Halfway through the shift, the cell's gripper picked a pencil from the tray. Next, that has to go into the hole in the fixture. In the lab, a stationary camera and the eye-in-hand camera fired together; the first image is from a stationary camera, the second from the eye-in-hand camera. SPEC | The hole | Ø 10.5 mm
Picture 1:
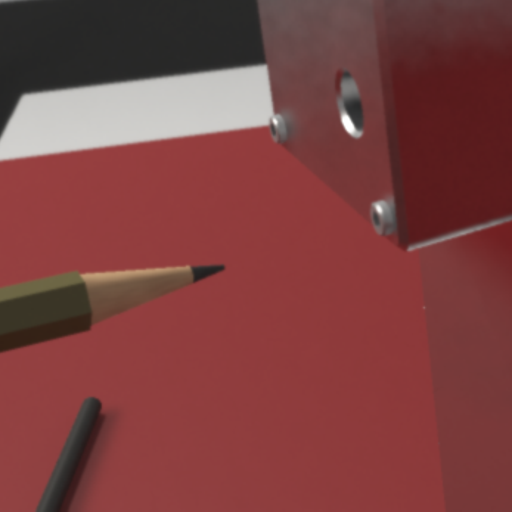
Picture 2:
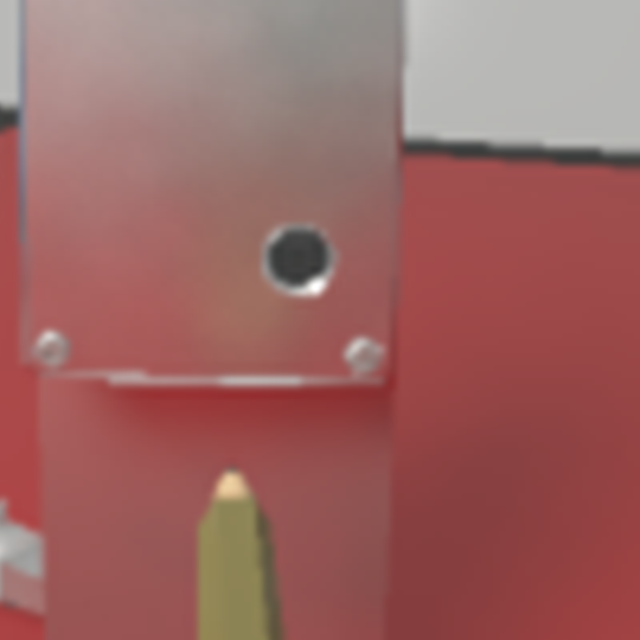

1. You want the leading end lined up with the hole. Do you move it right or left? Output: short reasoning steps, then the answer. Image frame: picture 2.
Leading end at (231,469), hole at (298,259)
Gap along the axis ≈ 22.8 mm
Pushed straight in, it lands at (237,414)
Its miss has a component of 51.3 px left
Scale that way ≈ 6.06 px/mm
Offset = 51.3 / 6.06 = 8.5 mm
Answer: right
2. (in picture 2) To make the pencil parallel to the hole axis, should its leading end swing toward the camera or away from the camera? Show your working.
If it were straight, the pencil would be seen about 24° from end-on
It's seen about 19° from end-on
Its back end leans 24 - 19 = 5° toward the camera, so its leading end points away from the camera
Answer: toward
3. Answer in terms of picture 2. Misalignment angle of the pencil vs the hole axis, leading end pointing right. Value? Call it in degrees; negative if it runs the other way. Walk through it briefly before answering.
Leading end at (231,469)
50 mm back along its center line: (239,597)
If it were straight, that would be at (215,624)
The difference has a component of 22.7 px right
At about 7.95 px/mm, that's 22.7 / 7.95 = 2.9 mm
Its back end leans asin(2.9 / 50) = 3° that way, so its leading end points left
Answer: -3
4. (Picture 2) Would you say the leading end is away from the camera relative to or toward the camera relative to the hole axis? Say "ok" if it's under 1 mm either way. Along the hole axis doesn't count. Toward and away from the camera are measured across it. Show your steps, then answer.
Picture 2: leading end at (231,469), hole at (298,259)
Picture 1: leading end at (224,267), hole at (349,102)
Let g be the gap along the axis, d the offset away from picture 2's camera, and s the offset to the right in picture 2
s ≈ -8.5 mm
In picture 2 it looks 33.0 mm out along the axis: 0.29 g + 0.96 d + 0.05 s = 33.0
In picture 1 it looks 27.6 mm out along the axis: 0.95 g + 0.12 d - 0.3 s = 27.6
Solving: g = 22.8 mm, d = 27.9 mm
Answer: away
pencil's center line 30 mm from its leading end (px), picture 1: (45,309)
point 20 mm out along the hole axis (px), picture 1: (233,130)
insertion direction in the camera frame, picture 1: [0.87, -0.22, 0.43]
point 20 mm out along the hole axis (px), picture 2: (298,296)
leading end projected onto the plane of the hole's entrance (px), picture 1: (346,232)
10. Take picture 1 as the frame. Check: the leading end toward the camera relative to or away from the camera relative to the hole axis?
away
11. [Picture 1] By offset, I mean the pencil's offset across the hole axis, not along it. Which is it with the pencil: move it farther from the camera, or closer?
Move it closer to the camera, 19.8 mm.
